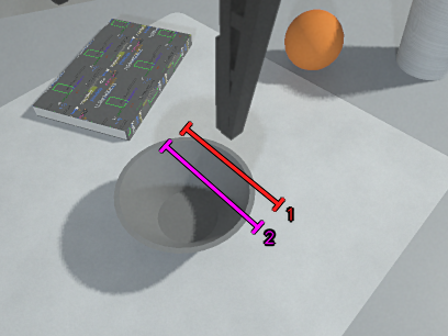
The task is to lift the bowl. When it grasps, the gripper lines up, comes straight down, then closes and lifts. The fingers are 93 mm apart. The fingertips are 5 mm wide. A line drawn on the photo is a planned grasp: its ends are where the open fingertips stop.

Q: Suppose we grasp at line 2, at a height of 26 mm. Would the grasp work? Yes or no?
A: Yes
